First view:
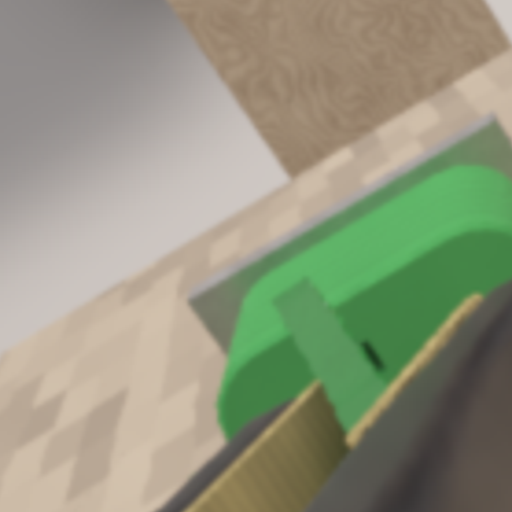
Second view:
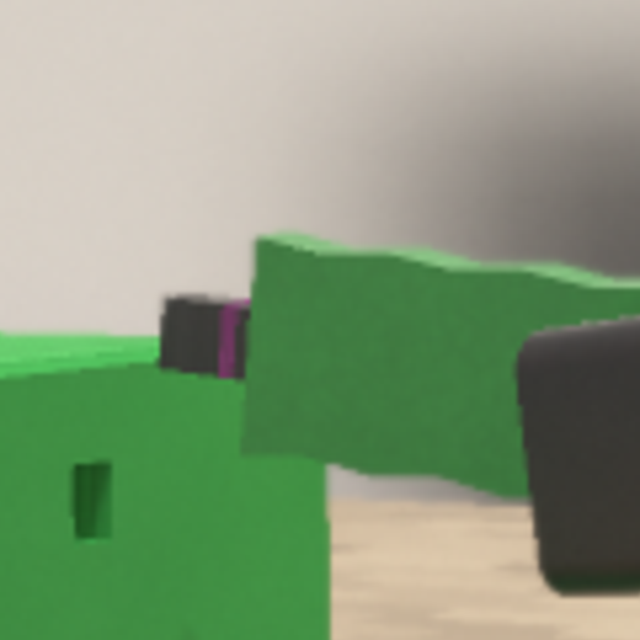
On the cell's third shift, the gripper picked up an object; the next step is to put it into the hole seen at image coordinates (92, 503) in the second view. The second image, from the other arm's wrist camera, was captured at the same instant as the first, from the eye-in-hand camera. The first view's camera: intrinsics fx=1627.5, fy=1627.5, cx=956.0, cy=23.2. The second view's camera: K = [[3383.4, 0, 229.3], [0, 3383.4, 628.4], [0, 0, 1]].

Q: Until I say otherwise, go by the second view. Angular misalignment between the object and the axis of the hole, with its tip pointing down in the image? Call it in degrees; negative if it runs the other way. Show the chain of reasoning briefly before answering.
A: Tip at [172, 330]
10 mm back along its center line: [344, 354]
If it were straight, that would be at [326, 333]
The difference has a component of 18.8 px down in the image
At about 19.8 px/mm, that's 18.8 / 19.8 = 0.9 mm
Its rear end leans asin(0.9 / 10) = 5° that way, so its tip points up in the image
=> -5

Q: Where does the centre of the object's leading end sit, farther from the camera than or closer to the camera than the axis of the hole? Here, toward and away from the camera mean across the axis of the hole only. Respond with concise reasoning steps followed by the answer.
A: The second view: tip at [172, 330], hole at [92, 503]
The first view: tip at [310, 314], hole at [364, 363]
Let g be the gap along the axis, d the offset away from the second view's camera, and s the offset downward in the second view
s ≈ -9.3 mm
In the second view it looks 3.6 mm out along the axis: 0.76 g + 0.64 d + 0.02 s = 3.6
In the first view it looks -5.6 mm across the axis (right is positive): 0.89 d + 0.45 s = -5.6
Solving: g = 6.3 mm, d = -1.6 mm
=> closer

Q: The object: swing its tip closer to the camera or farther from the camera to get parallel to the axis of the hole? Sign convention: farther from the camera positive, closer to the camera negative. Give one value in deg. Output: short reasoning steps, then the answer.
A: If it were straight, the object would be seen about 51° from end-on
It's seen about 62° from end-on
Its rear end leans 62 - 51 = 11° farther from the camera, so its tip points closer to the camera
=> 11
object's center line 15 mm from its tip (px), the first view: [339, 359]
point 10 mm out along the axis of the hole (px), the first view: [363, 395]
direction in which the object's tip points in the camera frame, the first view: [-0.52, -0.14, 0.84]
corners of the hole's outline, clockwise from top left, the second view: [71, 465], [110, 460], [113, 539], [74, 546]
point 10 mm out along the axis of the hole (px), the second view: [239, 512]
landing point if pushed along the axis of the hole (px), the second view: [81, 327]
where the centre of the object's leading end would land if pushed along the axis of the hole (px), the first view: [312, 297]
